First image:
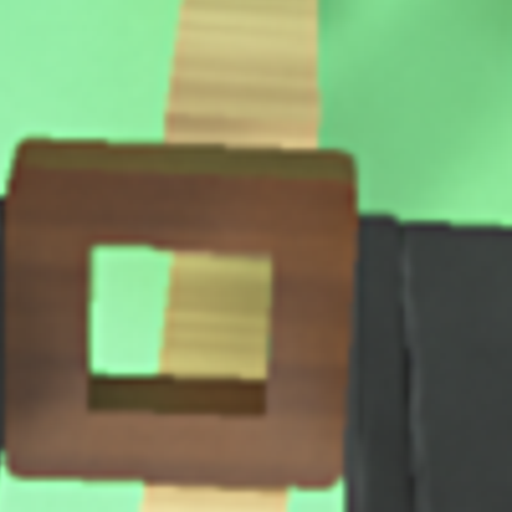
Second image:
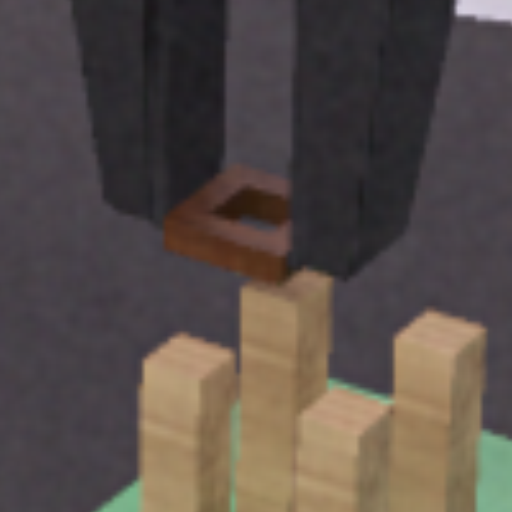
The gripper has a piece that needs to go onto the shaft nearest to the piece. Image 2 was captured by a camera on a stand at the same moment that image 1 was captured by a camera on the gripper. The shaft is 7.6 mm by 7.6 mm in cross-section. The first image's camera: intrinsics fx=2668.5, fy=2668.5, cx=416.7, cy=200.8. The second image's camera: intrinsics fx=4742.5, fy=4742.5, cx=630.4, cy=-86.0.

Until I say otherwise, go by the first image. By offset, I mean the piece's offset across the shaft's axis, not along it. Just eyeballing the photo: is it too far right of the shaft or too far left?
It's too far left.
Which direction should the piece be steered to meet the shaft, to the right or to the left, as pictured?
It should be steered to the right.
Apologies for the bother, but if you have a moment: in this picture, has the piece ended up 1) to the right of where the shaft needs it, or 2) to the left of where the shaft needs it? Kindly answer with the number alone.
2
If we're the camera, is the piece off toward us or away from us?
away from us
